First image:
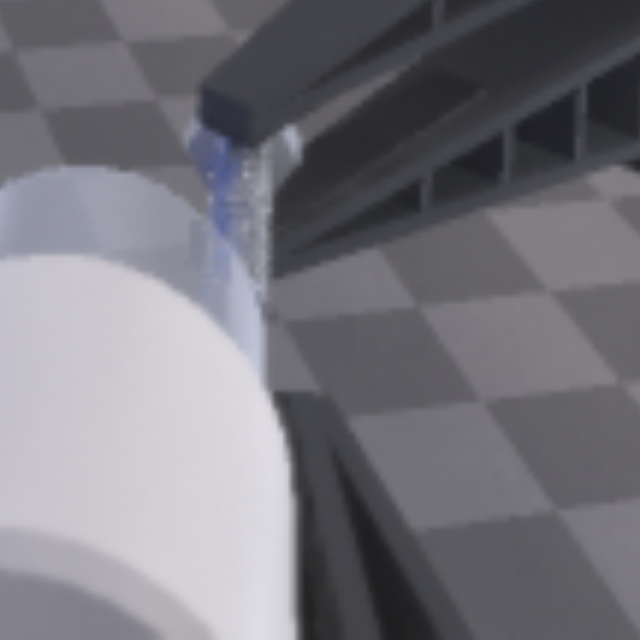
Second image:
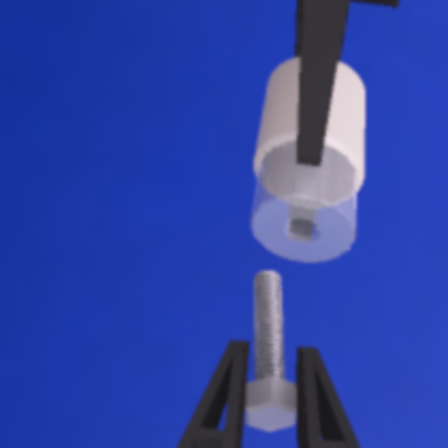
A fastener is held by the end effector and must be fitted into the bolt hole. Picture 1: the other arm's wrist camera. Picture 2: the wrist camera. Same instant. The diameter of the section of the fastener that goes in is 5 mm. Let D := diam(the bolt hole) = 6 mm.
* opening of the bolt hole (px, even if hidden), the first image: (92, 336)
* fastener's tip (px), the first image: (233, 308)
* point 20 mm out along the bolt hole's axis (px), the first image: (116, 194)
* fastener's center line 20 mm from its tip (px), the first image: (242, 148)
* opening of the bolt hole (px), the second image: (302, 231)
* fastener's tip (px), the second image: (267, 277)
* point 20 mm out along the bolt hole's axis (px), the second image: (292, 326)
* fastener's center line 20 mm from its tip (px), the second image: (270, 397)
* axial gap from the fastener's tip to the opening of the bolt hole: 17 mm
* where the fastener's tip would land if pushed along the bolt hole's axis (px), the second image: (277, 198)
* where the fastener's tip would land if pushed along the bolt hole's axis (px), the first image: (229, 446)
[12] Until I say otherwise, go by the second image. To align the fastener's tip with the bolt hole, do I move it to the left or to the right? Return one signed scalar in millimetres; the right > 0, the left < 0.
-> 6
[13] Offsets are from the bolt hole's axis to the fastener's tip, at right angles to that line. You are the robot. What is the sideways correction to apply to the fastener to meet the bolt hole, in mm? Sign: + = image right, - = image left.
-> +6 mm
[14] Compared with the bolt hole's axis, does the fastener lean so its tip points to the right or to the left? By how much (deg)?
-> left, 9 degrees
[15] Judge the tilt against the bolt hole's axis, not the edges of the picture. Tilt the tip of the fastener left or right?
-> Right
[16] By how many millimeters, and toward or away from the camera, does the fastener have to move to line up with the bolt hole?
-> 9 mm away from the camera.
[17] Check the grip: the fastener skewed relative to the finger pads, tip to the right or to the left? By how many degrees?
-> left, 5 degrees
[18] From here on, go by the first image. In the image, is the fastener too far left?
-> No
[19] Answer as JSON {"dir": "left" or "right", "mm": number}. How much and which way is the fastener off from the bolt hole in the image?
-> {"dir": "right", "mm": 9}
